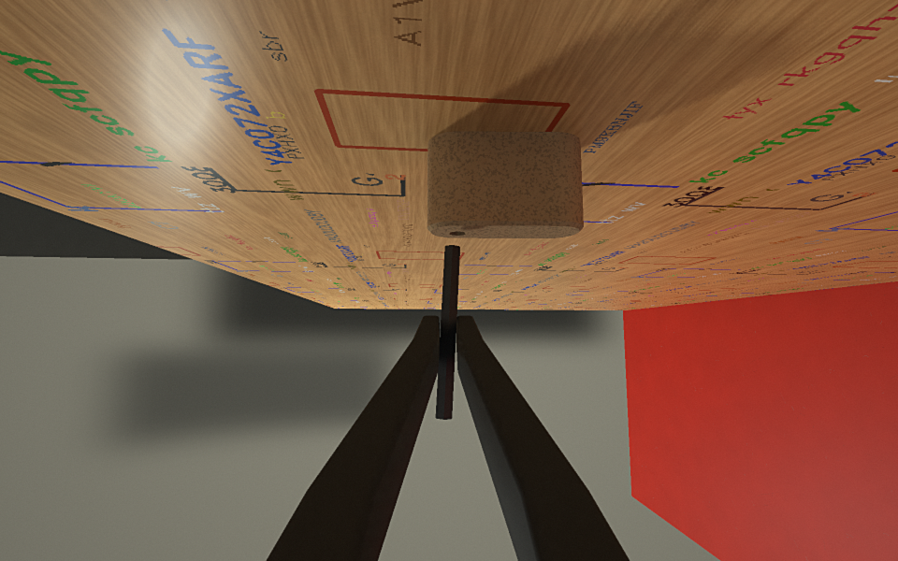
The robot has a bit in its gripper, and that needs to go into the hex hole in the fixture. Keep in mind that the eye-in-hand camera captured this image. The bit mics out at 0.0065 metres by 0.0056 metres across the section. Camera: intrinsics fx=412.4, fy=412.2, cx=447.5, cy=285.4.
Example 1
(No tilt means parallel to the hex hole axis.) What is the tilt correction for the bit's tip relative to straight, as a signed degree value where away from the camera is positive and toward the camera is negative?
-2.7°
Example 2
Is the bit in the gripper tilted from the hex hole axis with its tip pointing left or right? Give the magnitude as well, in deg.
Right, 2.9°
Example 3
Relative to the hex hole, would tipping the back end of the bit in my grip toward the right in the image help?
Yes
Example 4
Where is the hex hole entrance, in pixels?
x=457, y=233
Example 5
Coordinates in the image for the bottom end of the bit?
x=452, y=246
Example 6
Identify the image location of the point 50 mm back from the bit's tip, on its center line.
x=445, y=387
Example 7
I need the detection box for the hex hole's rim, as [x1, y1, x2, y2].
[449, 231, 465, 235]
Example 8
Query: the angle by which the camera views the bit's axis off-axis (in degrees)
75.3°
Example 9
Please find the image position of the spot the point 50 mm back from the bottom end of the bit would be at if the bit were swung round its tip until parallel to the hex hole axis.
x=452, y=386
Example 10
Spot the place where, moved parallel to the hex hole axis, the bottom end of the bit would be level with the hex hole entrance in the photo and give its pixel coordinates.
x=452, y=233
